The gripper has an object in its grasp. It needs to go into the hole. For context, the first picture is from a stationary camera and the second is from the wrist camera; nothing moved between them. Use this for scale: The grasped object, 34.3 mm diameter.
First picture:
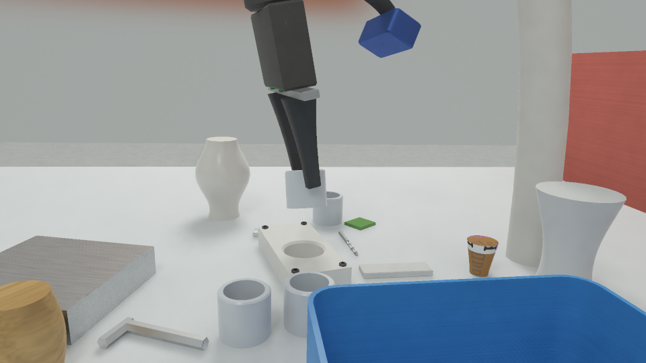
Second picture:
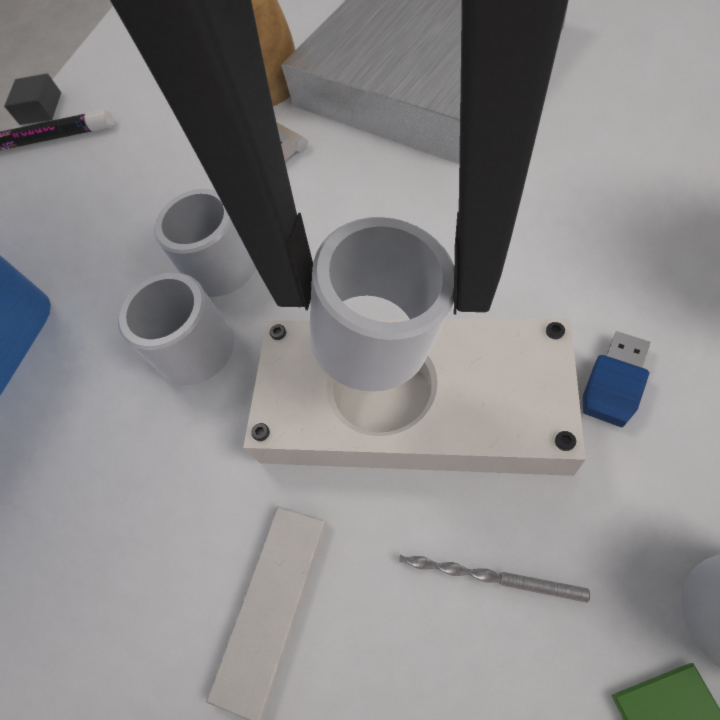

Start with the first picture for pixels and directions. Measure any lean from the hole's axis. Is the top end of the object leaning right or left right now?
Left
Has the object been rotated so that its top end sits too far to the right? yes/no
no
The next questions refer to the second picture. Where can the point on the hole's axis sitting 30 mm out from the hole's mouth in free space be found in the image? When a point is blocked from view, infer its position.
[369, 340]
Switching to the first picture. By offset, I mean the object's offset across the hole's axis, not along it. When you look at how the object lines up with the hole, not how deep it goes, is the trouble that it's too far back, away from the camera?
Yes
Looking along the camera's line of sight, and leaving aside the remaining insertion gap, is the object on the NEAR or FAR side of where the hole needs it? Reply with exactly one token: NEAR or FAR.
FAR
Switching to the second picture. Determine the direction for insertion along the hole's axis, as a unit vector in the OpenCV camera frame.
[0.16, 0.46, 0.88]
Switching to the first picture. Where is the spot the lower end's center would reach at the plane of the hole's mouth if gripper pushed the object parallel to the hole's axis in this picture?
[306, 247]
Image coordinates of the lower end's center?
[306, 206]
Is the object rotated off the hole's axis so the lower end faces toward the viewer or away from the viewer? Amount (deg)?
Toward, 14.5 deg
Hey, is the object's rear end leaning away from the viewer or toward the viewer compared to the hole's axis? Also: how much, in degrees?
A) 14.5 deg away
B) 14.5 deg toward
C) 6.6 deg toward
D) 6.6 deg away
A
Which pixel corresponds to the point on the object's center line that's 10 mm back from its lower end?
[306, 195]
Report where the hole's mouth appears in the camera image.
[303, 248]
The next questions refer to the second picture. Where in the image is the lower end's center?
[369, 335]
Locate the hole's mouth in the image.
[381, 383]
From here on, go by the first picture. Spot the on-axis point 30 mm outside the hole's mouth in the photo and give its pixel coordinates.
[304, 215]
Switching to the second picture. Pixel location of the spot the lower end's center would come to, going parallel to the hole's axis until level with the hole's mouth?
[384, 389]
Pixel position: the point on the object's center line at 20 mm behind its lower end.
[379, 298]
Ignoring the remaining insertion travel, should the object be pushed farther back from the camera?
Yes.
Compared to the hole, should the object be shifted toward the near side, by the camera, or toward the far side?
Toward the far side, 3 mm.
